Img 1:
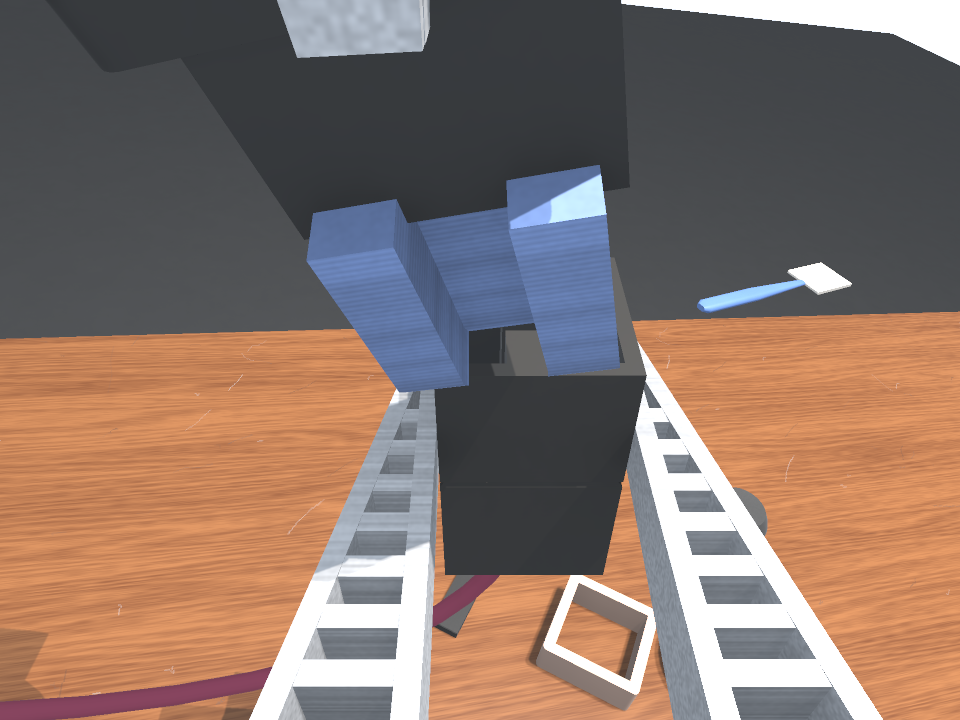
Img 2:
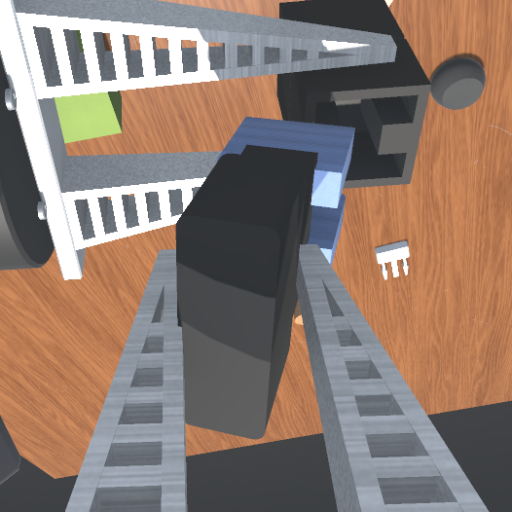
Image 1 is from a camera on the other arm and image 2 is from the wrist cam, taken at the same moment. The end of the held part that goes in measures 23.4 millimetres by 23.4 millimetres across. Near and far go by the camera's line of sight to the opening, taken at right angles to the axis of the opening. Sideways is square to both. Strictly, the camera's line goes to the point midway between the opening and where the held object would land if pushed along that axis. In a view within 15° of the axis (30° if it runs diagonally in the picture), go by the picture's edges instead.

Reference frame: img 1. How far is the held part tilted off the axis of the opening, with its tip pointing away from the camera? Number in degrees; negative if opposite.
20
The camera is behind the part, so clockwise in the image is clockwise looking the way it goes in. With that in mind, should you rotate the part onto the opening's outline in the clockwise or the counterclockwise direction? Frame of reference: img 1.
Rotate it in the counterclockwise direction.
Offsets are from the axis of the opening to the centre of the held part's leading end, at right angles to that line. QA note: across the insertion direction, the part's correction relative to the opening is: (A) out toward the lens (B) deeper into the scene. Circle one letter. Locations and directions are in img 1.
B
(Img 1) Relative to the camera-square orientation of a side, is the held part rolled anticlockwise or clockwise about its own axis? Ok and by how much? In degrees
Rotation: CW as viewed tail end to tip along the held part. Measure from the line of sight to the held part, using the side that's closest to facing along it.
Clockwise, 13°
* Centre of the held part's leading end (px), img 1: [505, 294]
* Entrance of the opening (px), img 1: [533, 310]
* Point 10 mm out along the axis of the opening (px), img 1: [536, 254]
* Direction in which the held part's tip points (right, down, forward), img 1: [0.23, 0.48, 0.85]
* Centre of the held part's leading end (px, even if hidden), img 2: [295, 170]
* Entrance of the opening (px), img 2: [361, 141]
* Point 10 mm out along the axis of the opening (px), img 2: [370, 165]
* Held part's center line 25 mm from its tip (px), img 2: [273, 221]
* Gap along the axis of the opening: 17 mm
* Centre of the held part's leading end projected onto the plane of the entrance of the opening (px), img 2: [286, 128]
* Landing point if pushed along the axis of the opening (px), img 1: [501, 398]
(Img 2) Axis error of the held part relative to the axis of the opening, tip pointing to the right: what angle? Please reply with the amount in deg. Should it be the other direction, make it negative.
13
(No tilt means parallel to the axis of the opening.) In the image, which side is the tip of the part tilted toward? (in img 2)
Right
